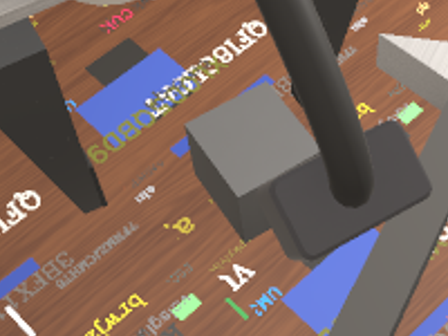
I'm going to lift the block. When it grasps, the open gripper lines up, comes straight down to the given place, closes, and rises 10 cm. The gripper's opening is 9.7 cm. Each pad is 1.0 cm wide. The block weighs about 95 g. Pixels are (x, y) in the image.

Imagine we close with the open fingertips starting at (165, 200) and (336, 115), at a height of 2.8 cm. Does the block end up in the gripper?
Yes.
